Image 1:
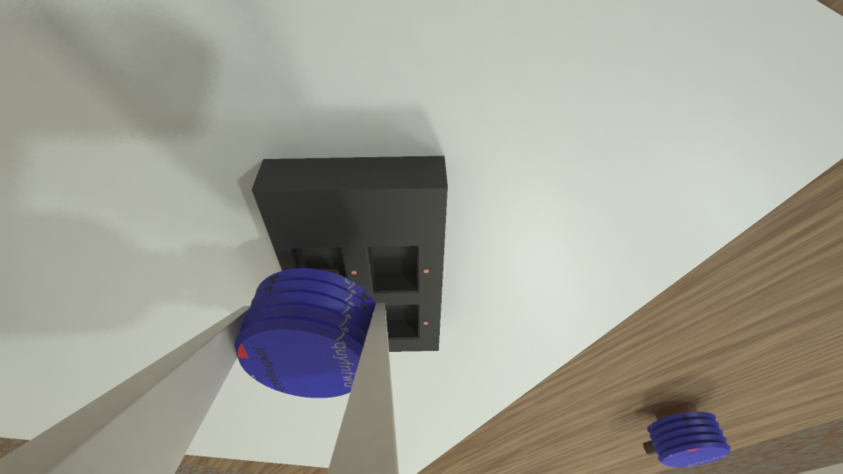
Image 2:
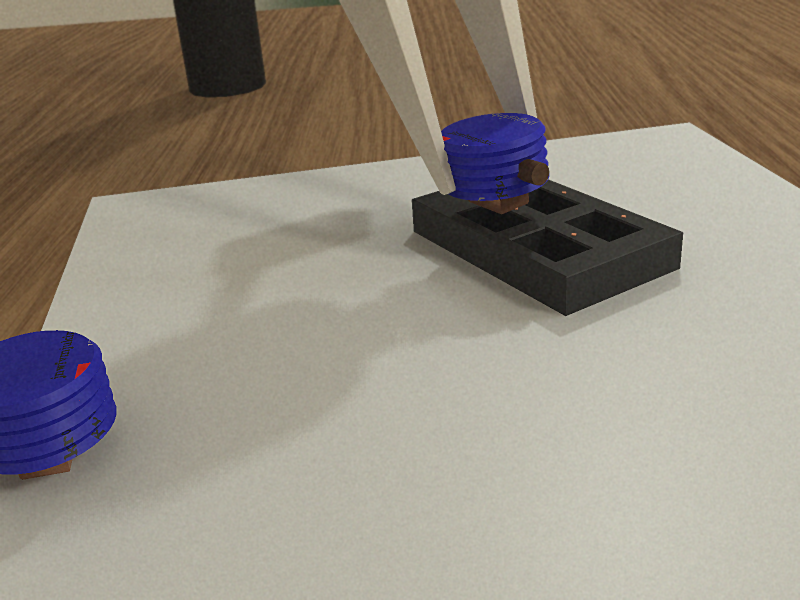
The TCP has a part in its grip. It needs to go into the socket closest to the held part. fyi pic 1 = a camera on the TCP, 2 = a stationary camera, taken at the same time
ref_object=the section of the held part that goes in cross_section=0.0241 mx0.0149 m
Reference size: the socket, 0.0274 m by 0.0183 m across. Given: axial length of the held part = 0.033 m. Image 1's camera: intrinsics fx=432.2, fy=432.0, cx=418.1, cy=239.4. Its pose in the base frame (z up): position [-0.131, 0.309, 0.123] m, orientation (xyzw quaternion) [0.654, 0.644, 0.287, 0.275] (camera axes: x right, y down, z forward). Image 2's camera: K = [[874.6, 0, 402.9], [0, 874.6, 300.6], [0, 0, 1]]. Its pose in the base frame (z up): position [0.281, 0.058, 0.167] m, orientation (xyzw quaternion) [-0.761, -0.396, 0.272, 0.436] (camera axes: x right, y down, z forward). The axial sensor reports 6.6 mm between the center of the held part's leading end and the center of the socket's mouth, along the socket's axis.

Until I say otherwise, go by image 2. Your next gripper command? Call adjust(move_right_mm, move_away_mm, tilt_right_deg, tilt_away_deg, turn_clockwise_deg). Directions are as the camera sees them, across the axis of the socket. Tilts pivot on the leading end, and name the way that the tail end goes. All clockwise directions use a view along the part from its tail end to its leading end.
adjust(-2.2, 0.6, 5, 0, 0)
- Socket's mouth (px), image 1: [321, 272]
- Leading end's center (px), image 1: [323, 289]
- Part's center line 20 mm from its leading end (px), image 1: [311, 333]
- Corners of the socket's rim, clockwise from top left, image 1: [290, 249], [340, 248], [349, 293], [305, 294]
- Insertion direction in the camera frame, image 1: [-0.02, -0.73, 0.68]
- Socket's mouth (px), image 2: [493, 216]
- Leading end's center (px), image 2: [498, 202]
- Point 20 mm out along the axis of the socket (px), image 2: [492, 172]
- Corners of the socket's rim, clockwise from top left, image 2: [457, 212], [490, 202], [529, 220], [496, 231]
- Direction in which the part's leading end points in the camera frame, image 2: [0.16, 0.87, 0.46]
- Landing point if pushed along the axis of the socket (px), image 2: [498, 216]
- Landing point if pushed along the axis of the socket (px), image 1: [325, 275]
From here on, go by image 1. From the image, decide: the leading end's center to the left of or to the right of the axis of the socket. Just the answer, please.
Right
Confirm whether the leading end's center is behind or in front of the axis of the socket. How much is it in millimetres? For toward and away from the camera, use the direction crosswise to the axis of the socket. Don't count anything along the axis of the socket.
1 mm behind
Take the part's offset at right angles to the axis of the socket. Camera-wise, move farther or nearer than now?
Nearer
